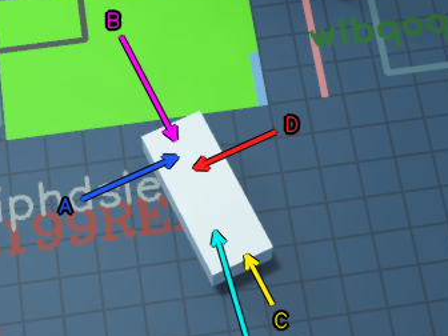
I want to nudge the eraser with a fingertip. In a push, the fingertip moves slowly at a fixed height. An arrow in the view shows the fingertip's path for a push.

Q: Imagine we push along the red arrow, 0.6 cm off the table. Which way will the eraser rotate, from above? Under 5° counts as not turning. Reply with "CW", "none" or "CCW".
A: CCW
